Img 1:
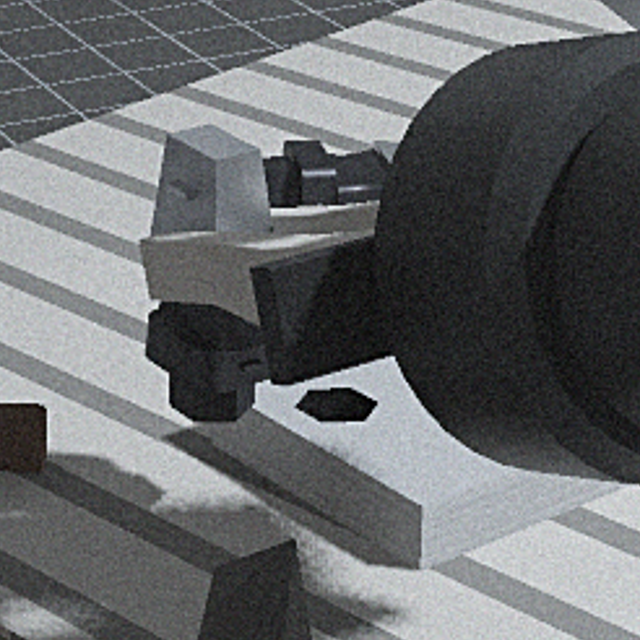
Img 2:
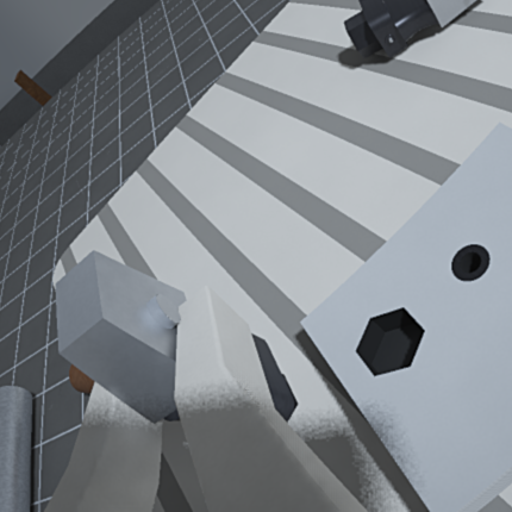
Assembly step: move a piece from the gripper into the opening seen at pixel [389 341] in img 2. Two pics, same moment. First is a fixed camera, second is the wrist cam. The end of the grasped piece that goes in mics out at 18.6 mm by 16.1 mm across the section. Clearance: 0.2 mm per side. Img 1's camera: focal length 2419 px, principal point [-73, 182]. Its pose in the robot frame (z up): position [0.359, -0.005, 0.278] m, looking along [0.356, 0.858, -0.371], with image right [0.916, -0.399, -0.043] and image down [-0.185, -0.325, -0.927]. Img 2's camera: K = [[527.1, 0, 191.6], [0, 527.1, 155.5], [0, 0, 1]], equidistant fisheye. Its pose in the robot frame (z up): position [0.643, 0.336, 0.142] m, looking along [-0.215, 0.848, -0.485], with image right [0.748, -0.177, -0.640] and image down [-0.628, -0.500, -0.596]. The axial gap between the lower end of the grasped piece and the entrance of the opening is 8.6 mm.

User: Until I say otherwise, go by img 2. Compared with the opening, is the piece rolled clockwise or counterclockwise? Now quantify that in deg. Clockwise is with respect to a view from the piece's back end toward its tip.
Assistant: clockwise, 4°

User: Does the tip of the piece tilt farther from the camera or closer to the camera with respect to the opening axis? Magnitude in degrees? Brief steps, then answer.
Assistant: Tip at [267, 407]
50 mm back along its center line: [121, 326]
If it were straight, that would be at [120, 327]
The difference has a component of 0.3 px closer to the camera
At about 3.09 px/mm, that's 0.3 / 3.09 = 0.1 mm
Its back end leans asin(0.1 / 50) = 0° that way
=> 0°

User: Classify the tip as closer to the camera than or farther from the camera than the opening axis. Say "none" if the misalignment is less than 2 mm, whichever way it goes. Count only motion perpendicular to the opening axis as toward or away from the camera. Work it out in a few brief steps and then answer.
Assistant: Img 2: tip at [267, 407], opening at [389, 341]
Img 1: tip at [211, 406], opening at [336, 405]
Let g be the gap along the axis, d the offset away from img 2's camera, and s the offset downward in img 2
s ≈ 30.2 mm
In img 2 it looks 9.9 mm out along the axis: 0.52 g + 0.83 d - 0.18 s = 9.9
In img 1 it looks -1.2 mm out along the axis: 0.89 g + 0.23 d - 0.39 s = -1.2
Solving: g = 8.5 mm, d = 13.2 mm
=> farther

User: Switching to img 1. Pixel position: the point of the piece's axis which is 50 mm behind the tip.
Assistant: [213, 191]

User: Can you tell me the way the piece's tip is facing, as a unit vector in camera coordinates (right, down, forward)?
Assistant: [0.04, 0.93, 0.37]

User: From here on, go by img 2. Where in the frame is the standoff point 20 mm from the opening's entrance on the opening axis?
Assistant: [355, 309]

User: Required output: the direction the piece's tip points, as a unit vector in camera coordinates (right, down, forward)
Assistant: [0.64, 0.60, 0.49]

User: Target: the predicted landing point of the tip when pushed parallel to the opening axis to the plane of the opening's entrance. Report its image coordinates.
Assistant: [285, 416]

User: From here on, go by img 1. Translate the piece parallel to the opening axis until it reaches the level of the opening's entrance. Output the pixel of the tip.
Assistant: [211, 441]
